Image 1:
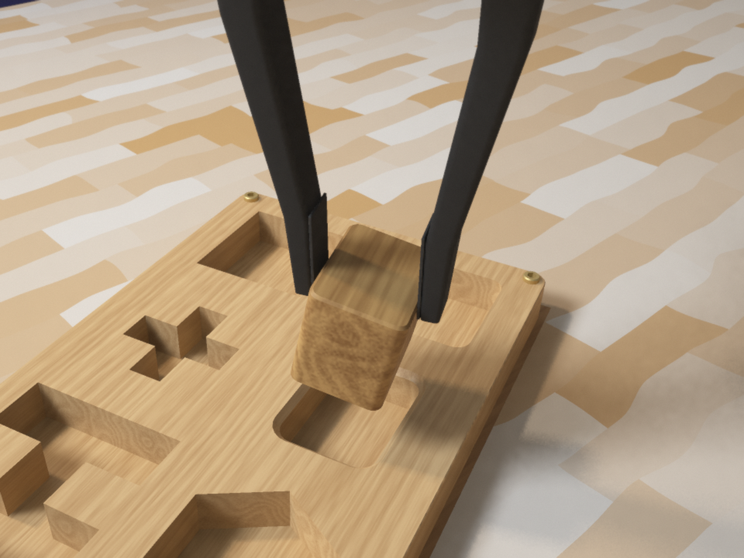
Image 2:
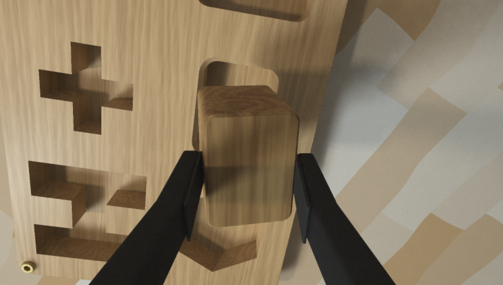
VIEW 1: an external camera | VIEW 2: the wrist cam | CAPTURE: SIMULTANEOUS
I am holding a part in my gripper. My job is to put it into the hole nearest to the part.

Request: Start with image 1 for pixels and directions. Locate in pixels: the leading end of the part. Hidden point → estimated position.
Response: [353, 355]
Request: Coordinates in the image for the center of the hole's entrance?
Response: [351, 404]
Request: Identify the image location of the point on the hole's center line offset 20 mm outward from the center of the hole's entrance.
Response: [354, 352]
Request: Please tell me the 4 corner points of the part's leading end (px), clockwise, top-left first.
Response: [333, 304], [410, 334], [376, 413], [290, 378]
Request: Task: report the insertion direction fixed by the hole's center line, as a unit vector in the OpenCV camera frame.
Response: [-0.05, 0.82, 0.57]
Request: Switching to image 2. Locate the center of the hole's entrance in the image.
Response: [236, 113]
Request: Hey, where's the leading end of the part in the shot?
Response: [235, 133]
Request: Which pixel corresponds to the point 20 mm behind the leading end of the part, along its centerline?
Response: [245, 156]
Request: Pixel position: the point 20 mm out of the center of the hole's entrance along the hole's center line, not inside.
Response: [234, 129]
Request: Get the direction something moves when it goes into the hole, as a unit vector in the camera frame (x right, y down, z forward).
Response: [-0.02, -0.37, 0.93]
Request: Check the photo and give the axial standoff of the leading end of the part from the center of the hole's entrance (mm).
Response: 20.2
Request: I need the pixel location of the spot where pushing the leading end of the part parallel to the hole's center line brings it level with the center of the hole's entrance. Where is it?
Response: [236, 116]
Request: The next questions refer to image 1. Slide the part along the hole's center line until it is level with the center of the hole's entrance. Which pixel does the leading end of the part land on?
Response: [350, 407]
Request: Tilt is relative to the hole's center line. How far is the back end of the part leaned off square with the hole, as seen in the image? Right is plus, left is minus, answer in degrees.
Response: 10°
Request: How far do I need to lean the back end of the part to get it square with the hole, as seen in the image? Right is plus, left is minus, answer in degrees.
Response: -10°
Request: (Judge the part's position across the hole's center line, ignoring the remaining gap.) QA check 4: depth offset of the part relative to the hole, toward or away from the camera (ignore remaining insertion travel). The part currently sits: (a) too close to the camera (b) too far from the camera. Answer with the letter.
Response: a
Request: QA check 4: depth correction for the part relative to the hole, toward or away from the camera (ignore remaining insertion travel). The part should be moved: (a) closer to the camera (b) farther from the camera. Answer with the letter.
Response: b
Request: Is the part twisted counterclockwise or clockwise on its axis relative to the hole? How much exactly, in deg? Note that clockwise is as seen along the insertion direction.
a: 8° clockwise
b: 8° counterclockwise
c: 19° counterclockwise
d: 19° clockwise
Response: b
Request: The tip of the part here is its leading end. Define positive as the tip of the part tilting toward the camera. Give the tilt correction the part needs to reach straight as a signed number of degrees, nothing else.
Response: 4
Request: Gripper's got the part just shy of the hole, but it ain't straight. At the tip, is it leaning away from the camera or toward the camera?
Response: Away
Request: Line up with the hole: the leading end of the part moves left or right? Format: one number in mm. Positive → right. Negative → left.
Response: +0.2
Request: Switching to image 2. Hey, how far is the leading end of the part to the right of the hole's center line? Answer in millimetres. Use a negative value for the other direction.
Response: +0.3
